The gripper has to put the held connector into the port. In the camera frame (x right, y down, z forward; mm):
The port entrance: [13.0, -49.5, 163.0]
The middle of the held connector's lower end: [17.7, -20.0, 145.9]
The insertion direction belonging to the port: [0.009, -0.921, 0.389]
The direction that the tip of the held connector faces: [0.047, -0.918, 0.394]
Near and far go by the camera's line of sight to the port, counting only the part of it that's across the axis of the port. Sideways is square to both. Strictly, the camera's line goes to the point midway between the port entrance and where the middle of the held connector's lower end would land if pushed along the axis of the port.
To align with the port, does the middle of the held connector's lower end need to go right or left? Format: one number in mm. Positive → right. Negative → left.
-5.4
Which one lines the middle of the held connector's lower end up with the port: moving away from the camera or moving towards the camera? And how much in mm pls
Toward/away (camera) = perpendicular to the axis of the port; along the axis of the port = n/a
Away, 3.7 mm
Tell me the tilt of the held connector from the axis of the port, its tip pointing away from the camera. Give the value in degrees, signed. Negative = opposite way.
+1
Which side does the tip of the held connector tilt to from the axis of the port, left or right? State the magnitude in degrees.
Right, 2°
